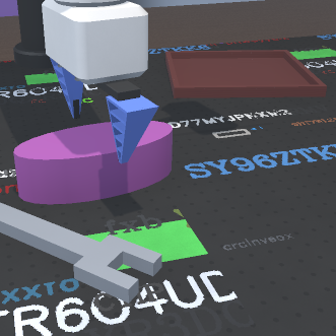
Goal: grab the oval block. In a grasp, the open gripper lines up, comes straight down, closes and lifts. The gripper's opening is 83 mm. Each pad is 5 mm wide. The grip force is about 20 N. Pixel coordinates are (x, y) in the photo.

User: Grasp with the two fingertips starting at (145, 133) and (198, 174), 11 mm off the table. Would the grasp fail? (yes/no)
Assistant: yes
